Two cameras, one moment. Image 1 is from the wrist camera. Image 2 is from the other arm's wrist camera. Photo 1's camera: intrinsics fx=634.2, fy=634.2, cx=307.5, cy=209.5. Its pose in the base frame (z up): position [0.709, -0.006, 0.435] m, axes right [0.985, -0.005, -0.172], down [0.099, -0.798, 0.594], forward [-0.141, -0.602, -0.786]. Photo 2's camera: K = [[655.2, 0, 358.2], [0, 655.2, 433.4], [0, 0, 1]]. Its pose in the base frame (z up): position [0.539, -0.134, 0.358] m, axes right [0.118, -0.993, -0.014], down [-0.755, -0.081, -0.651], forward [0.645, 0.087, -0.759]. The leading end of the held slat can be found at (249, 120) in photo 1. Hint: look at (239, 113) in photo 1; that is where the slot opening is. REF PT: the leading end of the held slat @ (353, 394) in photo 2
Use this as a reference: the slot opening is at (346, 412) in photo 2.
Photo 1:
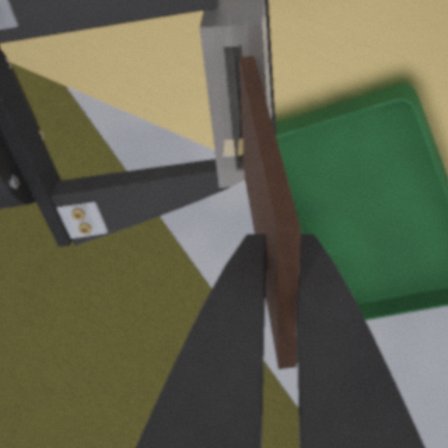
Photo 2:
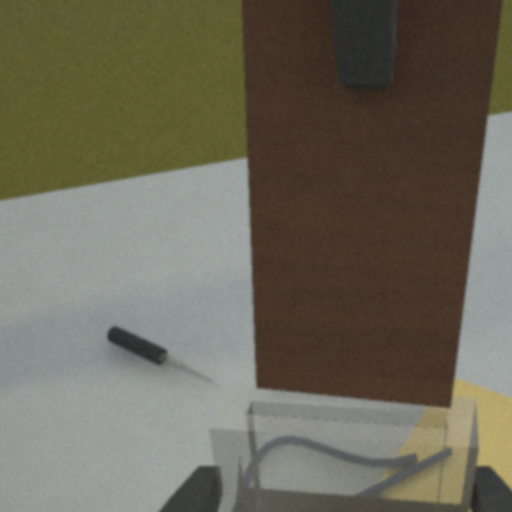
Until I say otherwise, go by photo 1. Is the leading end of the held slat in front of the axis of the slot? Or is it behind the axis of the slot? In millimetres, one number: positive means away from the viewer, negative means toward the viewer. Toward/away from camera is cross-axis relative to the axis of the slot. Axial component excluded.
+1
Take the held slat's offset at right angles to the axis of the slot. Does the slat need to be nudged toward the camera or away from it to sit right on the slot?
Toward it
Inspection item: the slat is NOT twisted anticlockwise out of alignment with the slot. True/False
True
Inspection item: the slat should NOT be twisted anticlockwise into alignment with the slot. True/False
False
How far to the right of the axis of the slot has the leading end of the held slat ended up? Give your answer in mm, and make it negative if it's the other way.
+4
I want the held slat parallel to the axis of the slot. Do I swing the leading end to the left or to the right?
right
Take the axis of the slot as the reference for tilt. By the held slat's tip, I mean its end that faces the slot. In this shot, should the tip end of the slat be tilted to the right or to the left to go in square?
It should be tilted to the right.
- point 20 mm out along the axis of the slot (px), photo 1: (236, 141)
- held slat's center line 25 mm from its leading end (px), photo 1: (256, 157)
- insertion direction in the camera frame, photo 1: [-0.04, -0.60, 0.80]
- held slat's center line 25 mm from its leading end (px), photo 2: (357, 298)
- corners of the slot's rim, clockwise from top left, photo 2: (251, 398), (447, 412), (447, 427), (245, 412)
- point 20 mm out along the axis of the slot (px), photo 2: (347, 342)
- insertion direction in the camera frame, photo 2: [-0.01, 0.80, 0.60]
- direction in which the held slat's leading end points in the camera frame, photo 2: [-0.04, 0.87, 0.49]
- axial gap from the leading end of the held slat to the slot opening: 3 mm
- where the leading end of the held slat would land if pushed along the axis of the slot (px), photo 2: (353, 404)
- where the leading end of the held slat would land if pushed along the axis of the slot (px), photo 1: (249, 115)
